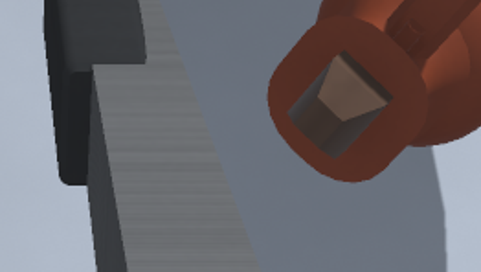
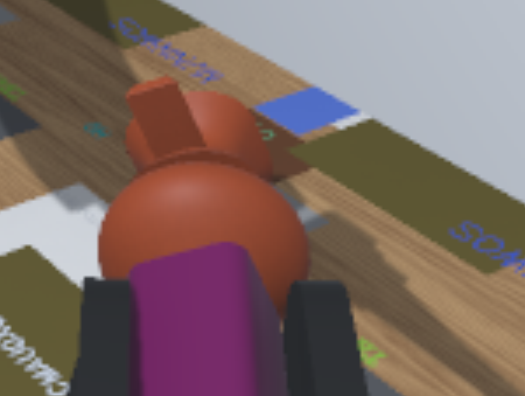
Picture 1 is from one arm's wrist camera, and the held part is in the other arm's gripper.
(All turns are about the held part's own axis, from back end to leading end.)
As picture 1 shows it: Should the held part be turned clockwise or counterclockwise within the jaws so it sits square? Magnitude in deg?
counterclockwise, 22.2 degrees
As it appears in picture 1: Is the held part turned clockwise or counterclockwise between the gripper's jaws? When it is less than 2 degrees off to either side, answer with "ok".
clockwise
